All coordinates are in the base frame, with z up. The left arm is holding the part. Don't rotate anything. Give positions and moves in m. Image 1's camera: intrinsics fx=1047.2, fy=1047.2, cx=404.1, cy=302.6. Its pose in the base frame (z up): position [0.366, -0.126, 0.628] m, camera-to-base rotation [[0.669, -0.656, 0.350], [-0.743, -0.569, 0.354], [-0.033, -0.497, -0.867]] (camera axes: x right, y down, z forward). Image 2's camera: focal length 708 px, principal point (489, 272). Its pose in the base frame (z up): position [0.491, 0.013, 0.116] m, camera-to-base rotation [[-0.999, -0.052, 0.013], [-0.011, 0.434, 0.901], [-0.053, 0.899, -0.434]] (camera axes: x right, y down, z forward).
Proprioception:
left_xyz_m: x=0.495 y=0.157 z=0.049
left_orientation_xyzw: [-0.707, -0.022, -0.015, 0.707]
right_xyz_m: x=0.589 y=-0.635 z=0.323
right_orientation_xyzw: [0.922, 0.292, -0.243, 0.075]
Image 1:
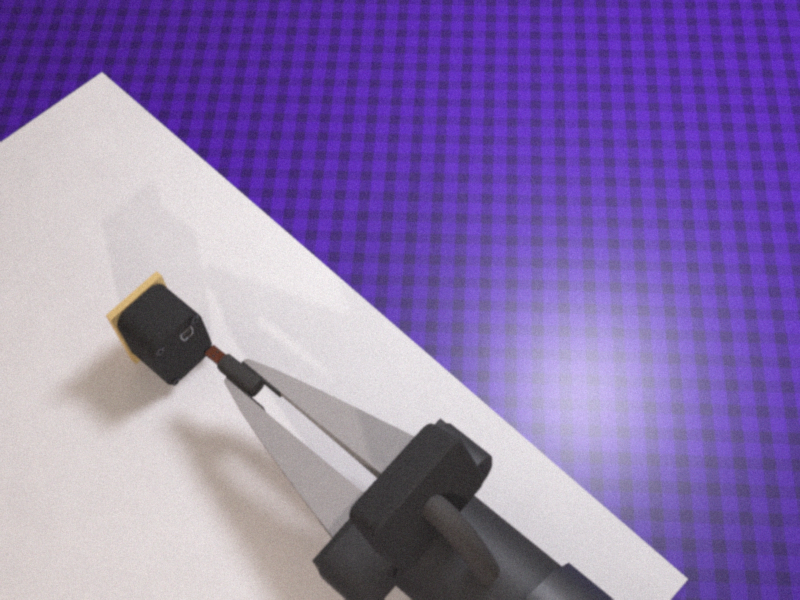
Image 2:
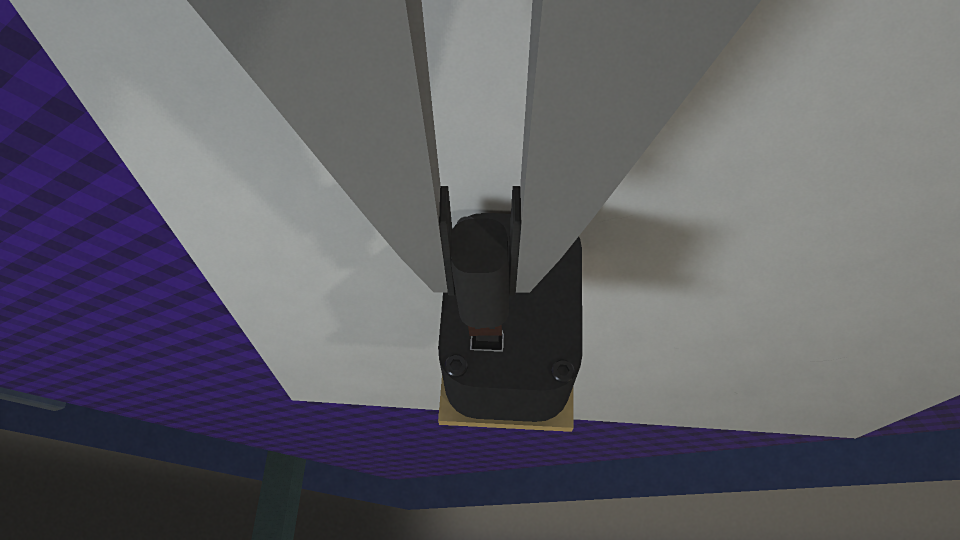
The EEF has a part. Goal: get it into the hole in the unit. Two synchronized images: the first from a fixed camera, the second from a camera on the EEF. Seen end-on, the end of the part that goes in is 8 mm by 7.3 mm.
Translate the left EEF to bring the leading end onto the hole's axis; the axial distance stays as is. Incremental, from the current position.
x=0.000 y=0.000 z=-0.005
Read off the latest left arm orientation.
[-0.707, -0.022, -0.015, 0.707]
